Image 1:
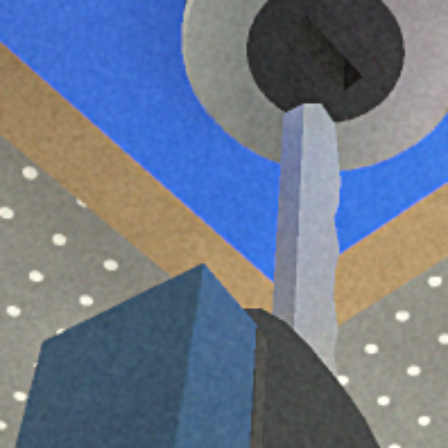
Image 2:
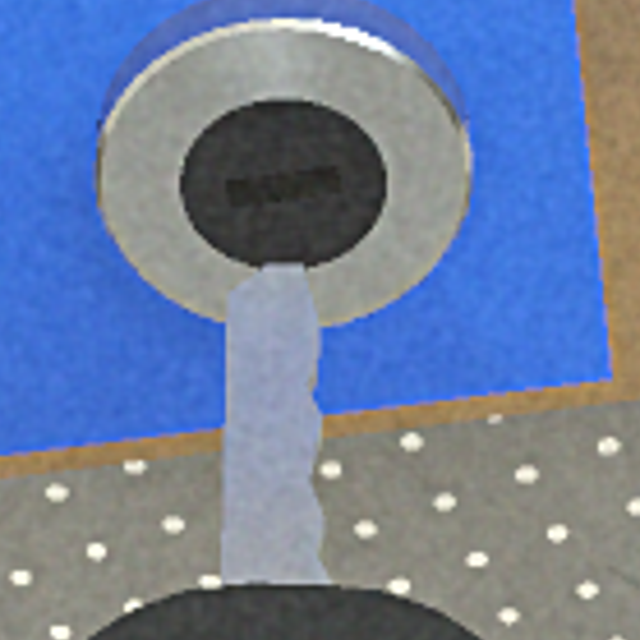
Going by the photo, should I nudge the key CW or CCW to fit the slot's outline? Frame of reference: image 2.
Nudge it 10° CCW.
